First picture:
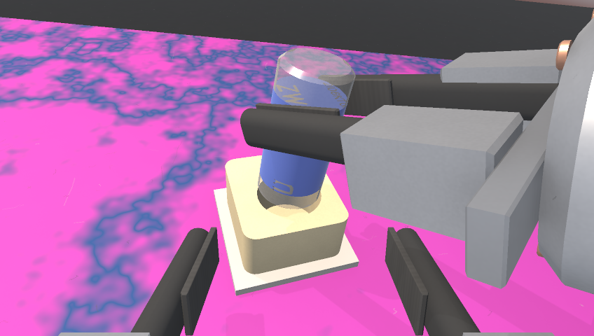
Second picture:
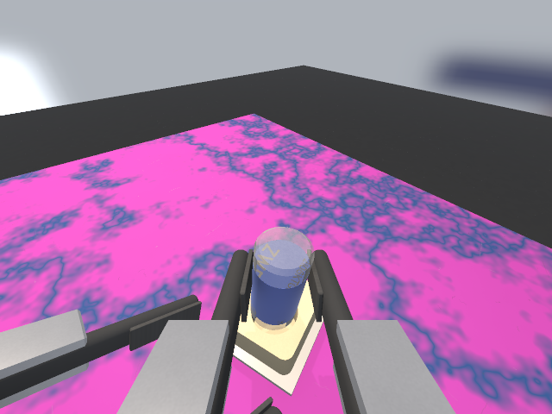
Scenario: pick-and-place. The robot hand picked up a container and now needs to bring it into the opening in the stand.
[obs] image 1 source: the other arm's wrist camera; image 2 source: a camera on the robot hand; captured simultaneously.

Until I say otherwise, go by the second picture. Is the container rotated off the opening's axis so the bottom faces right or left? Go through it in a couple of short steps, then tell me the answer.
Bottom at [272, 307]
50 mm back along its center line: [282, 259]
If it were straight, that would be at [272, 254]
The difference has a component of 10.2 px right
At about 2.1 px/mm, that's 10.2 / 2.1 = 4.9 mm
Its top leans asin(4.9 / 50) = 6° that way, so its bottom points left
Final answer: left
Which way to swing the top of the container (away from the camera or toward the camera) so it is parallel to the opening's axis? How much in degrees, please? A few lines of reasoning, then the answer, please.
Bottom at [272, 307]
50 mm back along its center line: [282, 259]
If it were straight, that would be at [272, 254]
The difference has a component of 4.9 px toward the camera
At about 1.66 px/mm, that's 4.9 / 1.66 = 3.0 mm
Its top leans asin(3.0 / 50) = 3° that way, so its bottom points away from the camera
Final answer: away, 3°
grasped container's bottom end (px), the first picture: [288, 189]
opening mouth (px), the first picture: [289, 193]
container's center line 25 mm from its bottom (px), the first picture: [298, 143]
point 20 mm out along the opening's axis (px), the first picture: [292, 158]
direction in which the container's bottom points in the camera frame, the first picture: [-0.19, 0.78, 0.60]
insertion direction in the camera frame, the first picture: [-0.08, 0.77, 0.64]
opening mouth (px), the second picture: [274, 310]
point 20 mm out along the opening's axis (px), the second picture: [274, 292]
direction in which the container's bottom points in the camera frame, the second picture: [-0.10, 0.73, 0.67]
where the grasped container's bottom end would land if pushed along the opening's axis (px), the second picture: [272, 310]
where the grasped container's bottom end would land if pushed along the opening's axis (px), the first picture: [287, 194]
